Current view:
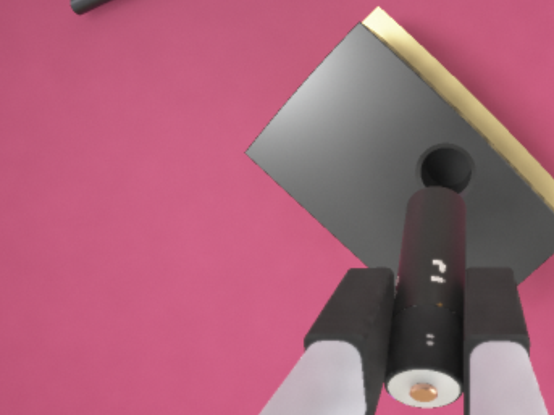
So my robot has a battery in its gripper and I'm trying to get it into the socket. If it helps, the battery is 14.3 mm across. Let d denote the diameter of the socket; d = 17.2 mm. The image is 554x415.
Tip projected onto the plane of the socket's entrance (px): (445, 176)
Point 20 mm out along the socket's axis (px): (442, 182)
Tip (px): (436, 209)
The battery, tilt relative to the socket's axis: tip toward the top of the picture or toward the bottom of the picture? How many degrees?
Up, 28 deg
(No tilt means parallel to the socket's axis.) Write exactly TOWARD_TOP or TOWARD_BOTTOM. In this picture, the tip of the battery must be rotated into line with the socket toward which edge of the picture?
TOWARD_BOTTOM
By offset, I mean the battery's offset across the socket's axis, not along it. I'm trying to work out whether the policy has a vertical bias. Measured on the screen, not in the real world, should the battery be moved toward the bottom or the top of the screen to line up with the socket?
Top
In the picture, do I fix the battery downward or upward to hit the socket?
Fix it upward in the picture.
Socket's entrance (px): (445, 173)
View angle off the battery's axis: 39 deg
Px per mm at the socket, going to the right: 3.0
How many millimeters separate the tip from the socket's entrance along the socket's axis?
Hard to tell from nearly end-on: roughly 50 to 70 mm. A side view would help.
